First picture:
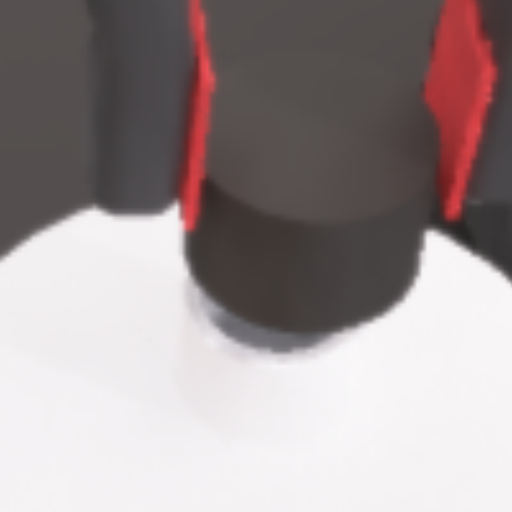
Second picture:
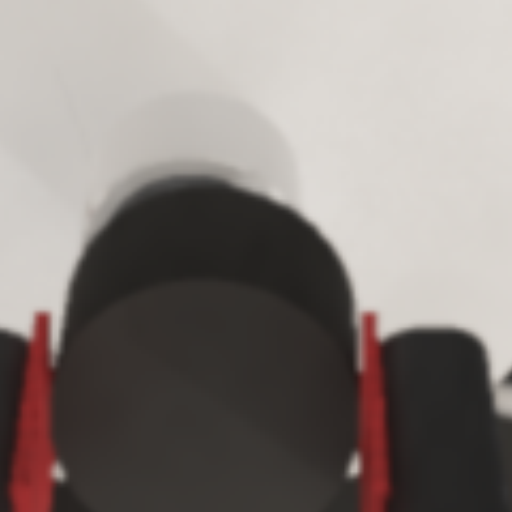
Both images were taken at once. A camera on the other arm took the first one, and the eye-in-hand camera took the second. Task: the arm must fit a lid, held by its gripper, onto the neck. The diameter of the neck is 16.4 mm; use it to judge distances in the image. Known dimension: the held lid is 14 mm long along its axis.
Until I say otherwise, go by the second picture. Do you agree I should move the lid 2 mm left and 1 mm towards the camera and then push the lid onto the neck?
Yes. It's already straight, so go ahead.
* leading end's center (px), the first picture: (300, 247)
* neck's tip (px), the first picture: (274, 295)
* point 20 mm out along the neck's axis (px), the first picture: (294, 130)
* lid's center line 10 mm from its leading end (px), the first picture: (310, 164)
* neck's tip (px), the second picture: (191, 257)
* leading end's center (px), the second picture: (210, 315)
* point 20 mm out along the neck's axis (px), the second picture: (183, 403)
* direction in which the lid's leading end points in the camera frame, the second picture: [0.01, -0.29, 0.96]
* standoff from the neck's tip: 7 mm
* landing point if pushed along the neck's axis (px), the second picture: (212, 267)
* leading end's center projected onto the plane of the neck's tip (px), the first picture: (293, 301)

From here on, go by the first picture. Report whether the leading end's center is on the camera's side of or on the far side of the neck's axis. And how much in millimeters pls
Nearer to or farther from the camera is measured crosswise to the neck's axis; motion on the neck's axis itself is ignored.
0 mm
